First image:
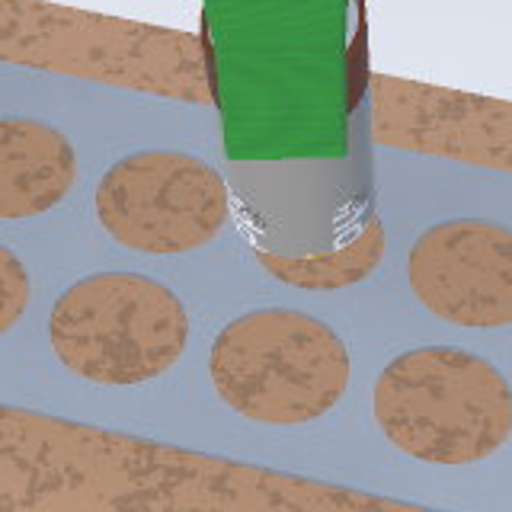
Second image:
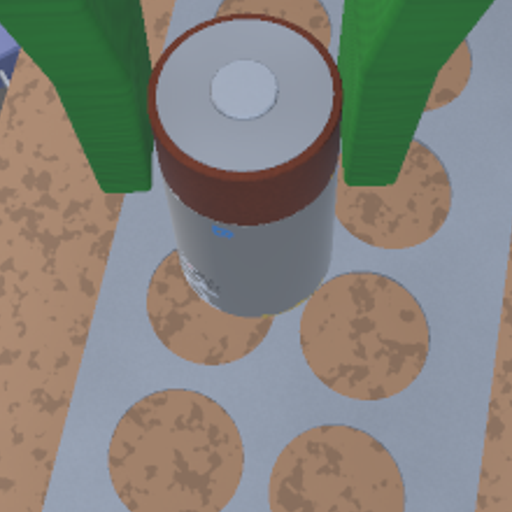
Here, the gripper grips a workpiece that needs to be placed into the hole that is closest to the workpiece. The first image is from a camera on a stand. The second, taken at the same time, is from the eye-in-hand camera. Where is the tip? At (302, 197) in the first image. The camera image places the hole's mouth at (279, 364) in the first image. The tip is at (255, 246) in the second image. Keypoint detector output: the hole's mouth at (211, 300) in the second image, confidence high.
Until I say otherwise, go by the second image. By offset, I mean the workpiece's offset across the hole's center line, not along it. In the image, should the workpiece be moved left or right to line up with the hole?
Left
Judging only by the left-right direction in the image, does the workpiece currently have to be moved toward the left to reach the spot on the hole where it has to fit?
Yes
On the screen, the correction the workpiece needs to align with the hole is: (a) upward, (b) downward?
(a) upward
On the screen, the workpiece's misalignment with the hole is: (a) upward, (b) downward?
(b) downward
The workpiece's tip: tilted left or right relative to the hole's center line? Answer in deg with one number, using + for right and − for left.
5
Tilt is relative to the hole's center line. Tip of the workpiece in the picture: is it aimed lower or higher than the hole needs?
lower
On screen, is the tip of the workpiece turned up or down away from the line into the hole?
down
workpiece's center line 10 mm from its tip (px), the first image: (298, 164)
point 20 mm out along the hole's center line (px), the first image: (286, 304)
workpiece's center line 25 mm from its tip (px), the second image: (250, 178)
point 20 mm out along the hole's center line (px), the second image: (213, 274)
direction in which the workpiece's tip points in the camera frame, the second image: [0.06, 0.48, 0.87]
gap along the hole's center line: 43 mm
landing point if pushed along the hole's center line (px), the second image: (243, 305)
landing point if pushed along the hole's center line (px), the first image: (286, 336)
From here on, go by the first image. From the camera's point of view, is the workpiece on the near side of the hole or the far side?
The far side.
